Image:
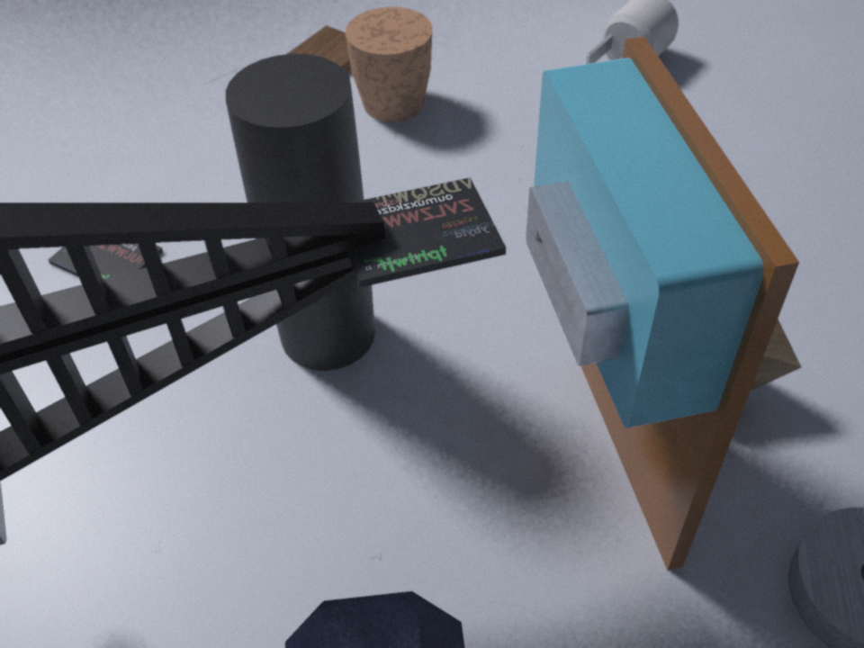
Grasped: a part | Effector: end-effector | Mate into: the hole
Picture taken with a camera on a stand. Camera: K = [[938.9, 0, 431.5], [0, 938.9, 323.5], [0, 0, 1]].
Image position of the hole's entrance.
[553, 273]

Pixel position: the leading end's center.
[487, 214]

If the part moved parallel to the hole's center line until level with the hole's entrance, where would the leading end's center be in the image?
[531, 207]

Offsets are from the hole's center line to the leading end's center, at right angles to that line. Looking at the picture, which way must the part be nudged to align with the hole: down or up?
Down

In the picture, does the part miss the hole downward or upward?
It misses upward in the picture.

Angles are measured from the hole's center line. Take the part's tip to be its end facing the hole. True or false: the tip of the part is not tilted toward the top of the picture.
False

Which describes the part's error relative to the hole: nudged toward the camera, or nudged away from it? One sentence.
It's nudged away from the camera.

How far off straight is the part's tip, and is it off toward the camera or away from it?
3°, away from the camera

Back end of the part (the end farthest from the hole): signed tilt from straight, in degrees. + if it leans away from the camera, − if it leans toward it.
-3°
